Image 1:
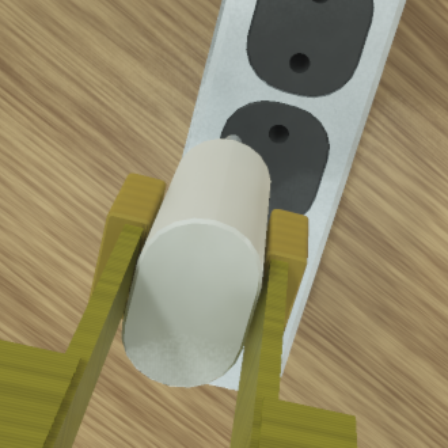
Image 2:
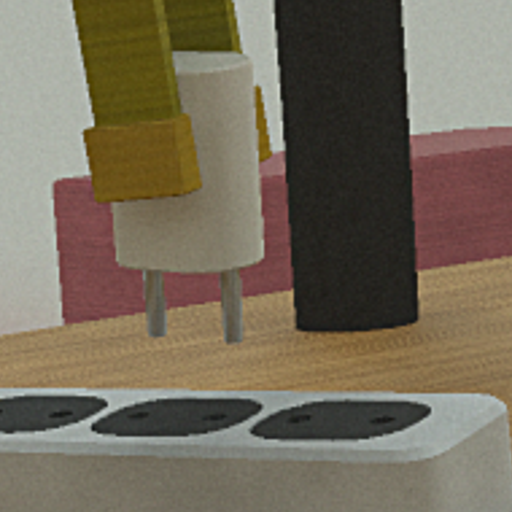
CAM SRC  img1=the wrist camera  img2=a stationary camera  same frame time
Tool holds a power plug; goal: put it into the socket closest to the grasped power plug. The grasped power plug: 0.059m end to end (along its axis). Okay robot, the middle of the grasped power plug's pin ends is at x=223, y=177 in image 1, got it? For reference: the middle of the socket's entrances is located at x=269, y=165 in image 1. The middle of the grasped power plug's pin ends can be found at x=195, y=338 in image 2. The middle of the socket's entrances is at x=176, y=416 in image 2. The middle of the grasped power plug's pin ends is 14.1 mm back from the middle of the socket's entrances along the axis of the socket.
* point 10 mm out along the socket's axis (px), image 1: x=267, y=182
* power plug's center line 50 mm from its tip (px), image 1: x=197, y=280
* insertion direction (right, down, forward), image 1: [-0.04, -0.31, 0.95]
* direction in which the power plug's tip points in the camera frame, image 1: [-0.06, -0.25, 0.97]
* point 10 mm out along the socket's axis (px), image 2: x=170, y=371
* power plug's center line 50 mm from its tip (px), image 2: x=179, y=104
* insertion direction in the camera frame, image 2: [0.15, 0.93, 0.33]
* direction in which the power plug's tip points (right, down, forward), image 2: [0.09, 0.92, 0.37]
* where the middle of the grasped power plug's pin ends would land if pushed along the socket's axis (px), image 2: x=204, y=402
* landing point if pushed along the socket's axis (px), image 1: x=229, y=154
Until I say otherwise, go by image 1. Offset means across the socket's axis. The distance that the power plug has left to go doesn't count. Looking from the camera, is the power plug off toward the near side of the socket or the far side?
Near side
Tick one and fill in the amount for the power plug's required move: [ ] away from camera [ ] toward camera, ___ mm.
Away from camera, 1.2 mm
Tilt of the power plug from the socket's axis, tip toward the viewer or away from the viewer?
away
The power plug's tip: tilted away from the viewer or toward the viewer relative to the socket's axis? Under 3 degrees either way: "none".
away
